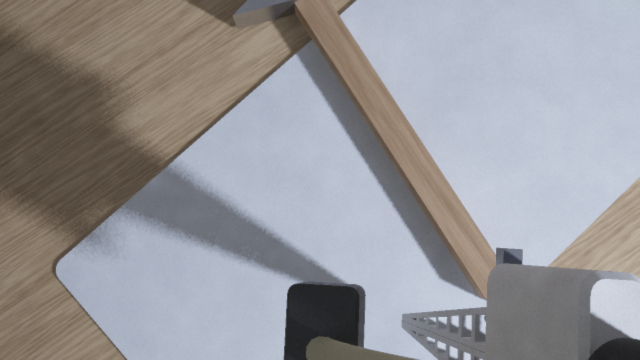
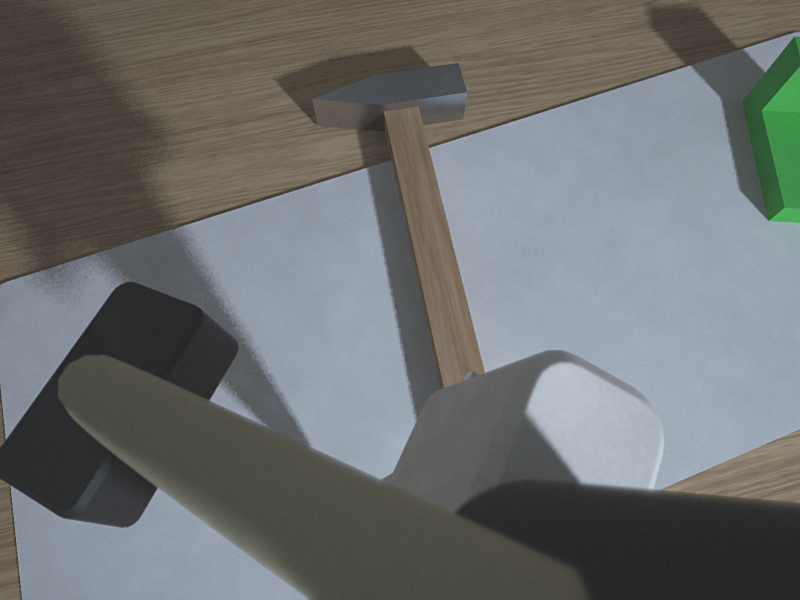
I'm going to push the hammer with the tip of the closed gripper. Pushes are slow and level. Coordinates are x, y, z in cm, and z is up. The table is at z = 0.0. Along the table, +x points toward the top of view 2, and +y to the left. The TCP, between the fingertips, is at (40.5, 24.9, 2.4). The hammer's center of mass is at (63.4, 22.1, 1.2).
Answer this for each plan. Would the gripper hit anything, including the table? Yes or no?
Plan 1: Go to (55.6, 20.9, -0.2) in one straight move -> Yes
